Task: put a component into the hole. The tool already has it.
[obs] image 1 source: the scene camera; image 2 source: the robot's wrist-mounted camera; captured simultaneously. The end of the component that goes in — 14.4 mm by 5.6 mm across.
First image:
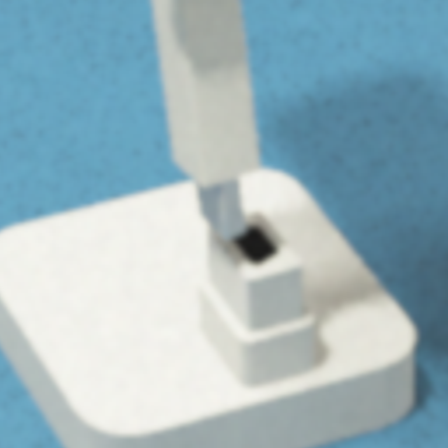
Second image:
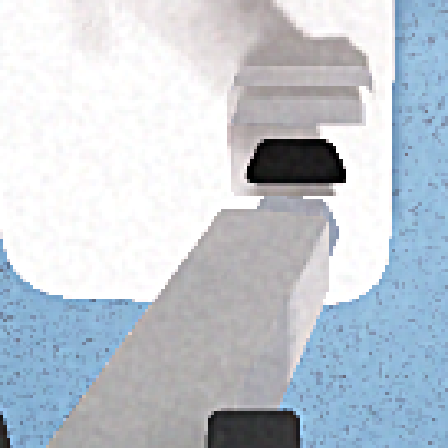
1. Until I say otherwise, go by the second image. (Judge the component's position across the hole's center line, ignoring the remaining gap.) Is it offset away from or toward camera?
Away
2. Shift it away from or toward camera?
Toward
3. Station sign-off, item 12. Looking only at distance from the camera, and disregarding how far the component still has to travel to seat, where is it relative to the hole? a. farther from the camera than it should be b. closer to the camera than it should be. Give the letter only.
a
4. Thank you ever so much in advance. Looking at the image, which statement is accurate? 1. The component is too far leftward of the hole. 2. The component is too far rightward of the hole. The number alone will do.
2
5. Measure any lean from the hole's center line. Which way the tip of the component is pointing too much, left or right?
It points too much to the right.
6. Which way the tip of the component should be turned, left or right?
It should be turned to the left.
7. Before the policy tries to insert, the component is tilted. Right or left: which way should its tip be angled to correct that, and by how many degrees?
Left, 11 degrees
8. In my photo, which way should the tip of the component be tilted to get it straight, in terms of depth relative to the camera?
Away from the camera
